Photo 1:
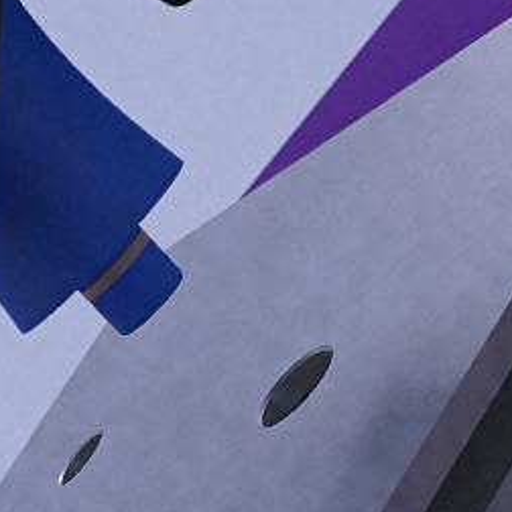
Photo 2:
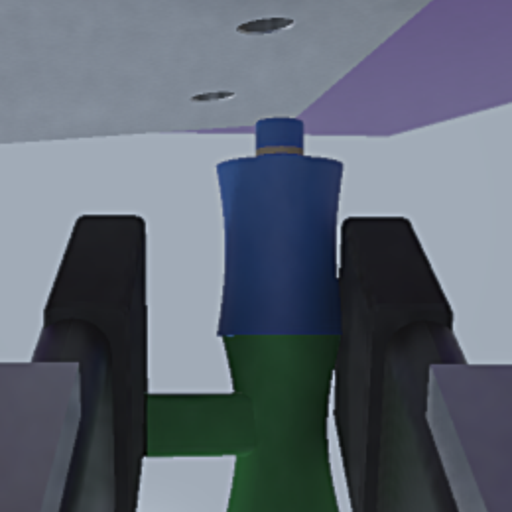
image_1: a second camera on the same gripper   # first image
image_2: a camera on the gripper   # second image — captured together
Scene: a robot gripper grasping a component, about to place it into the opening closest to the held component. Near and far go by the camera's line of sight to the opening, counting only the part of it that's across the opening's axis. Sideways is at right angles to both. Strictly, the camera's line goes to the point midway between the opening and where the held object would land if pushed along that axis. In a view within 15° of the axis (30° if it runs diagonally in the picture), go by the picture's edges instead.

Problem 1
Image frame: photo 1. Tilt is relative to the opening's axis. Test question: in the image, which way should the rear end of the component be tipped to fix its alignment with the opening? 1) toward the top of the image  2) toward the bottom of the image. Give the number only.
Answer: 2
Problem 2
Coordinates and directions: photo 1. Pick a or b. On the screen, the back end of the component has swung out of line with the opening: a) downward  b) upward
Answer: b
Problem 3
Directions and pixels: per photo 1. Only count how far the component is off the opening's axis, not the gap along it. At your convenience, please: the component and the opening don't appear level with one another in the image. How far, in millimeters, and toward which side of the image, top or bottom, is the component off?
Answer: Toward the bottom, 2.0 mm
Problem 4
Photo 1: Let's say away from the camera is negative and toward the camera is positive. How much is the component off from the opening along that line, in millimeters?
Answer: -1.8 mm
